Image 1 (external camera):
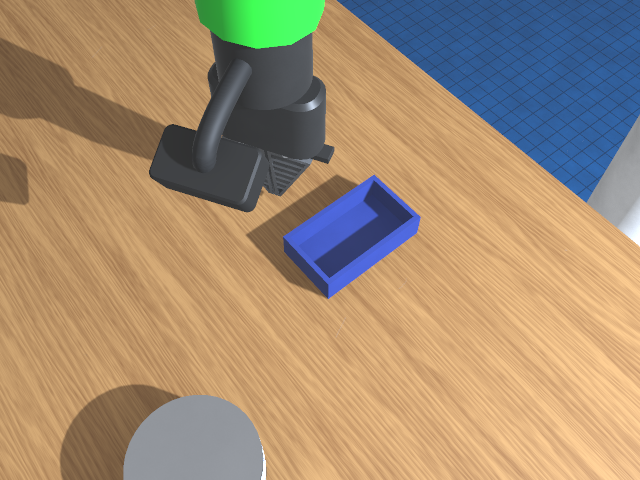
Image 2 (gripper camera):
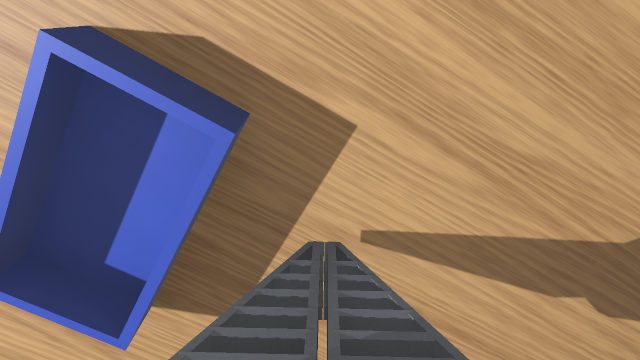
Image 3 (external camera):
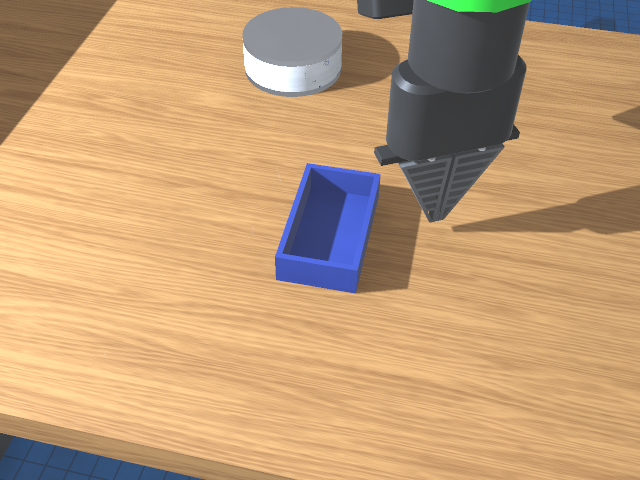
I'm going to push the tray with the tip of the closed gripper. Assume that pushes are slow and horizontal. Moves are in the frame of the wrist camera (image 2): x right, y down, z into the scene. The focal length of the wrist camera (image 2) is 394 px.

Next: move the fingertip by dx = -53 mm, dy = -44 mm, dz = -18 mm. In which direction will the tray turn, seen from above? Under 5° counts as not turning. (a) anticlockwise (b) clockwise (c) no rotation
a

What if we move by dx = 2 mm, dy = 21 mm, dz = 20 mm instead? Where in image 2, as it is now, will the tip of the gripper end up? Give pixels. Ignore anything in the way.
(327, 292)

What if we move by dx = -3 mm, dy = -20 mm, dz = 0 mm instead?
(314, 189)
